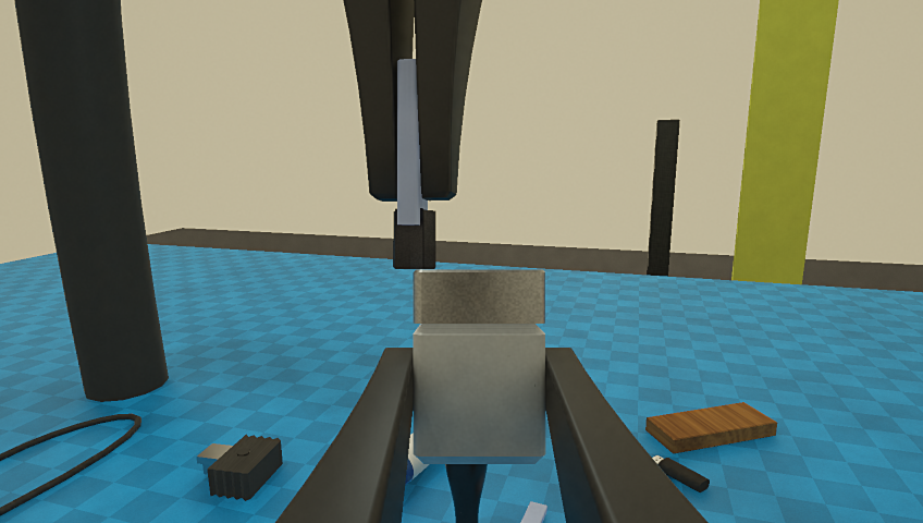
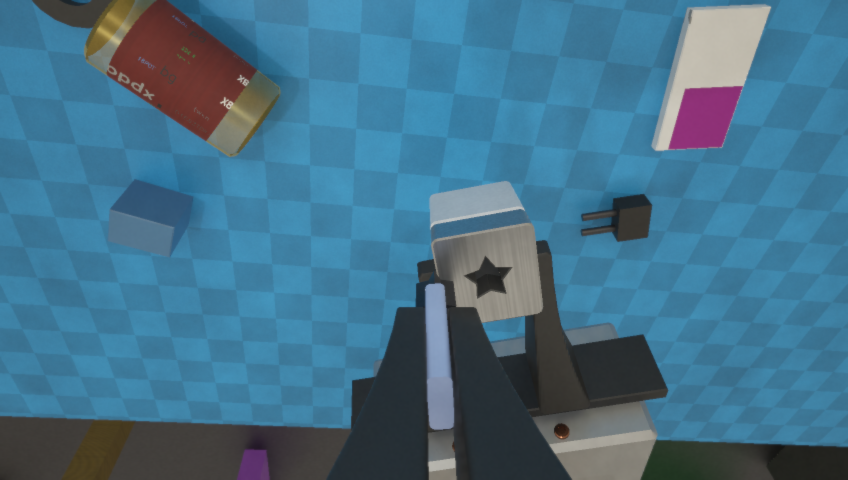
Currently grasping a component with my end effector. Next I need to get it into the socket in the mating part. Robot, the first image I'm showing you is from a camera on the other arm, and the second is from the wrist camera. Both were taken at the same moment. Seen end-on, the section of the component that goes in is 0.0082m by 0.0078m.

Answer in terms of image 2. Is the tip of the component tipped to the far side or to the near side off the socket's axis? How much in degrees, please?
0 degrees
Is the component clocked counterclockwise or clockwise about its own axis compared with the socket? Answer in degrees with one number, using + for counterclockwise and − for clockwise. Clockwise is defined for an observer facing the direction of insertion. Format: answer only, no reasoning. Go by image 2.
-7
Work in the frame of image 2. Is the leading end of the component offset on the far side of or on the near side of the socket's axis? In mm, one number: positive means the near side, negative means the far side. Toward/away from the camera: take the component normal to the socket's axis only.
0
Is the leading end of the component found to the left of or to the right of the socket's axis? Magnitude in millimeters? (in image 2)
12 mm left
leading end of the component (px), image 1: [412, 268]
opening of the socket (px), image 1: [477, 269]
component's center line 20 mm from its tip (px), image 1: [413, 161]
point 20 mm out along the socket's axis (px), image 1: [477, 162]
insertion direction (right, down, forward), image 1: [0.00, 1.00, -0.01]
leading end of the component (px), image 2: [435, 287]
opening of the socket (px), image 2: [488, 278]
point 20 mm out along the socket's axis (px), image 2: [502, 329]
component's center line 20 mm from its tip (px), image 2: [437, 339]
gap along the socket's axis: 0 mm
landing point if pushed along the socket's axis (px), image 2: [435, 286]
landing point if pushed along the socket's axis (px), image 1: [412, 269]
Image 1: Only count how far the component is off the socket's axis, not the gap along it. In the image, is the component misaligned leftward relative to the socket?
Yes
